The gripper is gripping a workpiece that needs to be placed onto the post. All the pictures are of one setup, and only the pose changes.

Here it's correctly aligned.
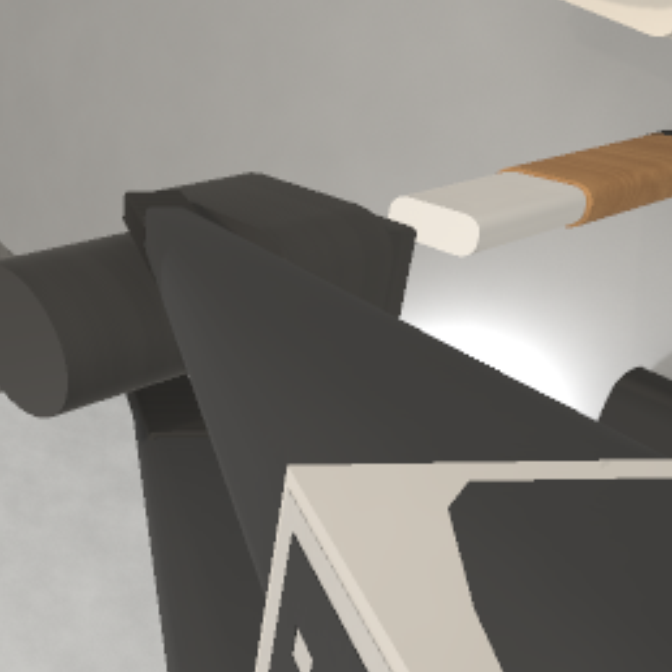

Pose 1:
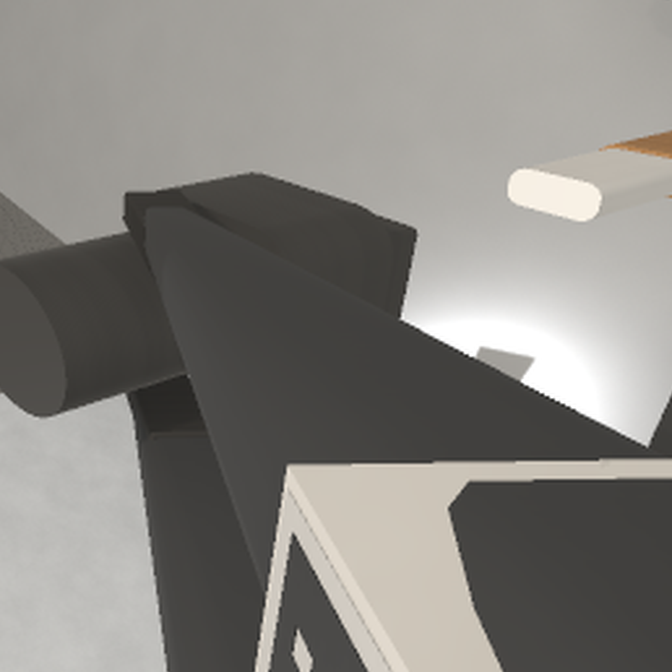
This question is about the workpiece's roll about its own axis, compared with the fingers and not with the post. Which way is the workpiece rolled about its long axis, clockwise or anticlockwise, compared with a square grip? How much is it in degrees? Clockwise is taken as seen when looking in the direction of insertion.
0°
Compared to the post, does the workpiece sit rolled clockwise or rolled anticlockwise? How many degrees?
0°
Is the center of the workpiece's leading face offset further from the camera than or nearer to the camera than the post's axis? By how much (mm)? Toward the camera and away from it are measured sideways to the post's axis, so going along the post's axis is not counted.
further, 0.1 mm

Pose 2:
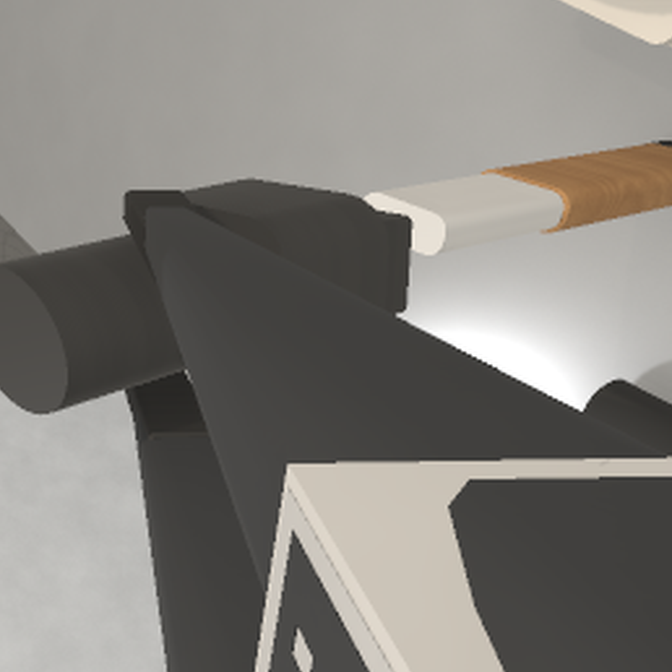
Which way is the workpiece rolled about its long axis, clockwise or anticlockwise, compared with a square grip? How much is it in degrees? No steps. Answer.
anticlockwise, 8°
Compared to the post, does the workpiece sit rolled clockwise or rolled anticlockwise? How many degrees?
anticlockwise, 10°
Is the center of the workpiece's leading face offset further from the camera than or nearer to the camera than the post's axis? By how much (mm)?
nearer, 2.4 mm

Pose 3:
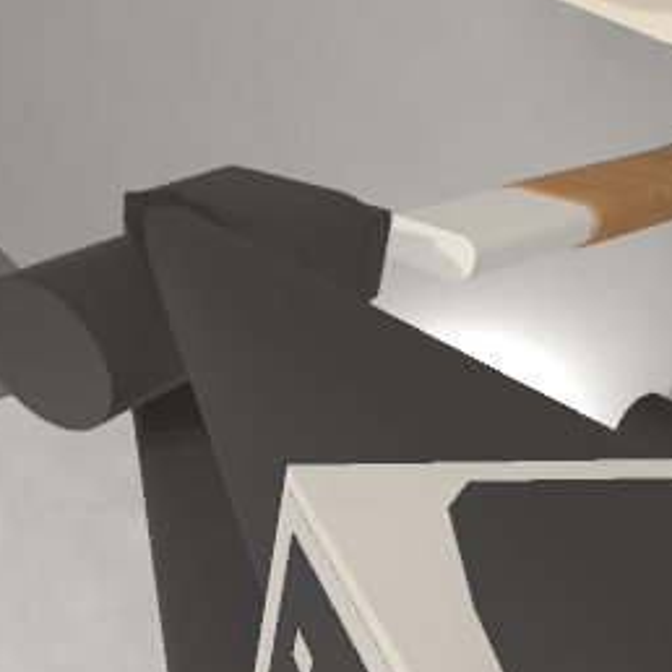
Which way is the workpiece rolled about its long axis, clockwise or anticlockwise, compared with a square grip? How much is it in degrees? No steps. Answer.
0°
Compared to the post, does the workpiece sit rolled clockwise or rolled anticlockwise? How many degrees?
0°
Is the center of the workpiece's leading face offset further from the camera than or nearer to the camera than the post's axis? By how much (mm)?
further, 11.3 mm

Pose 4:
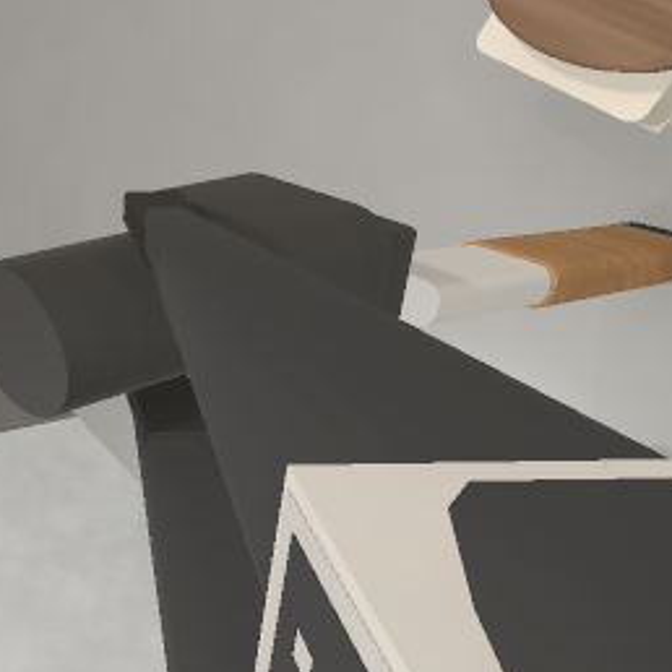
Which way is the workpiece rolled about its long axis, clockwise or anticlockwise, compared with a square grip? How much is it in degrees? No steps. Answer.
0°
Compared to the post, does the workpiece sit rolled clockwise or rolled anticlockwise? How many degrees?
clockwise, 1°
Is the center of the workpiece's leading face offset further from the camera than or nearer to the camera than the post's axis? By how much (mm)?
further, 2.6 mm

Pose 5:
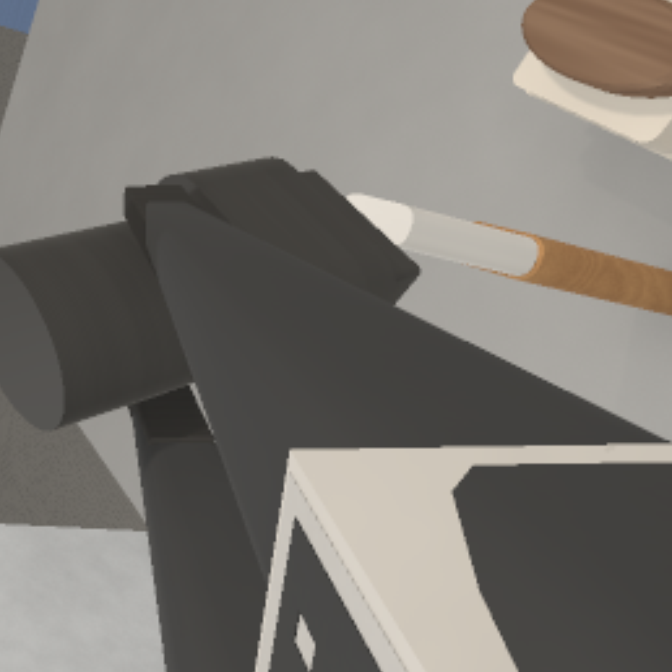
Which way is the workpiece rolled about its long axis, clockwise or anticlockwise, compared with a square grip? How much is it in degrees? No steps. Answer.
clockwise, 25°
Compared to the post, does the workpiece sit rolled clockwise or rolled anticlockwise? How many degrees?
clockwise, 30°
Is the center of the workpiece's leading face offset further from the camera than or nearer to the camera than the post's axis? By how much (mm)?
nearer, 11.5 mm

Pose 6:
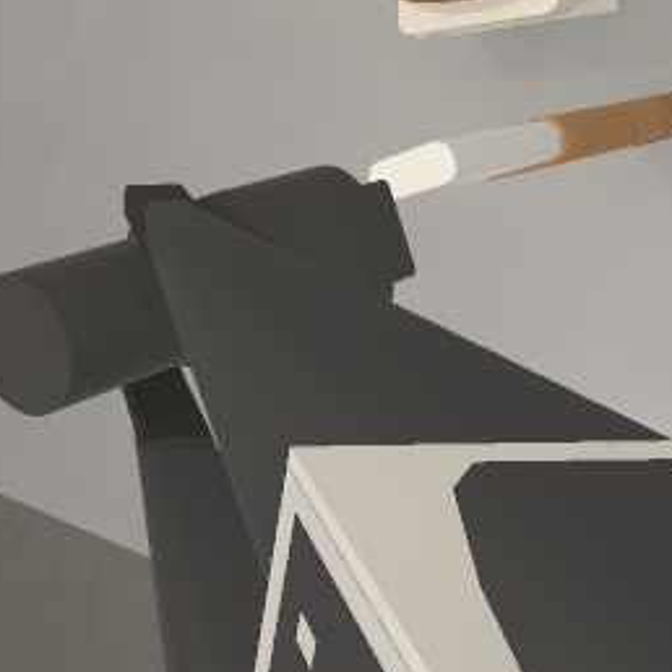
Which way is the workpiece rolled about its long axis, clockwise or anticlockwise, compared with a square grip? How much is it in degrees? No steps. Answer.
anticlockwise, 29°
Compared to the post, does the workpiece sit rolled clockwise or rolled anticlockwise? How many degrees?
clockwise, 3°
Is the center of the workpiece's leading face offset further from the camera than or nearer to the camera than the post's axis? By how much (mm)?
nearer, 1.3 mm

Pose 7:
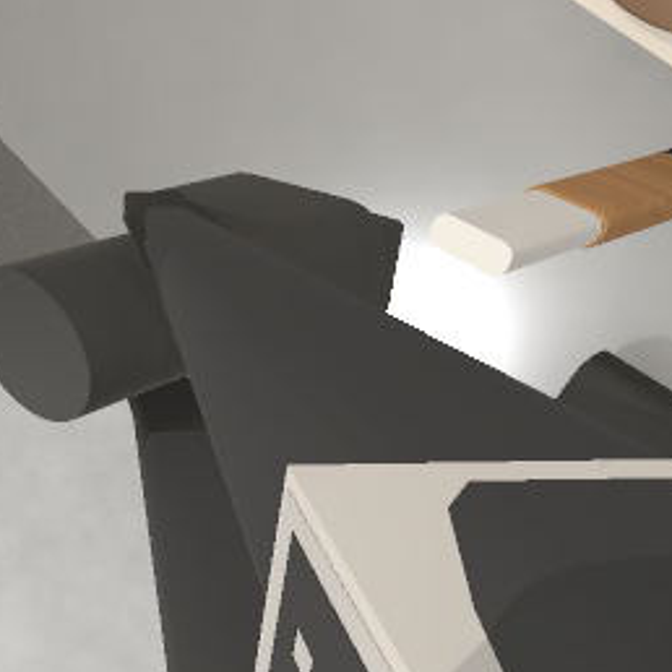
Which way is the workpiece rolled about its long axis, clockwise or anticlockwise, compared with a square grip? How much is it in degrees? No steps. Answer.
anticlockwise, 1°
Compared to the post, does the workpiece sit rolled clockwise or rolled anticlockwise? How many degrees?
anticlockwise, 12°
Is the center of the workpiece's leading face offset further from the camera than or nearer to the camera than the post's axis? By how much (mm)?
nearer, 9.0 mm
